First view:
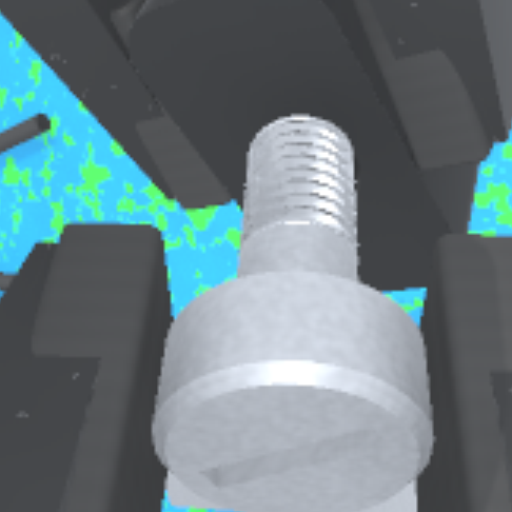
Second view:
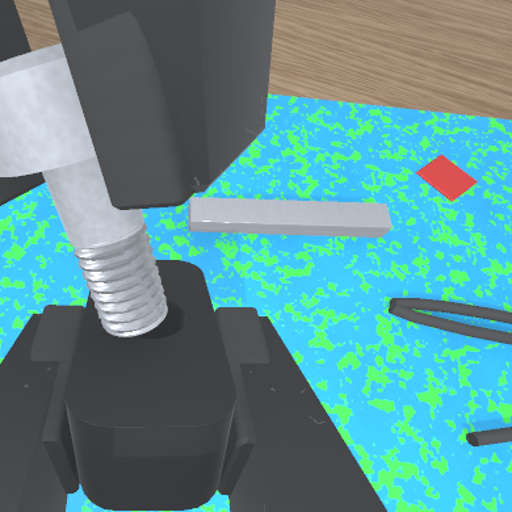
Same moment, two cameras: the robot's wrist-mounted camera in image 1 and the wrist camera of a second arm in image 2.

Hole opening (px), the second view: (151, 316)
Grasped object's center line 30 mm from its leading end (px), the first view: (292, 435)
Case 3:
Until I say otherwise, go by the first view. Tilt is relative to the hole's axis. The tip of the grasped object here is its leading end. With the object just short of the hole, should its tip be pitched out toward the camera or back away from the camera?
Out toward the camera
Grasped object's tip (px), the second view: (135, 316)
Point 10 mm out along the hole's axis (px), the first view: (279, 244)
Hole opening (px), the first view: (305, 167)
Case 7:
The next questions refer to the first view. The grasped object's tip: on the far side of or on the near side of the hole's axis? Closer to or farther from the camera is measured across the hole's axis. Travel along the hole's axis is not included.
Near side
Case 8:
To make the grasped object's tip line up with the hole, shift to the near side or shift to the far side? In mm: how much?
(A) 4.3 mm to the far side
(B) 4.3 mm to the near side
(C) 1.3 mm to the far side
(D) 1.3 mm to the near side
A
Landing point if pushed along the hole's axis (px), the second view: (136, 331)
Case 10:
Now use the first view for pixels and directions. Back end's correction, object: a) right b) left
b
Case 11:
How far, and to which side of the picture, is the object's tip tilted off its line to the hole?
11° to the left
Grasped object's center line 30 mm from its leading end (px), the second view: (57, 79)
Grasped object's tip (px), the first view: (301, 155)
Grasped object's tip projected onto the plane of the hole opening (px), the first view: (307, 135)
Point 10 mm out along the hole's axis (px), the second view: (151, 259)
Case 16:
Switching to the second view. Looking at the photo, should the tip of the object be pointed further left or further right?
It should be pointed further left.
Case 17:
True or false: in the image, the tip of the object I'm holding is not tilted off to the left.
True
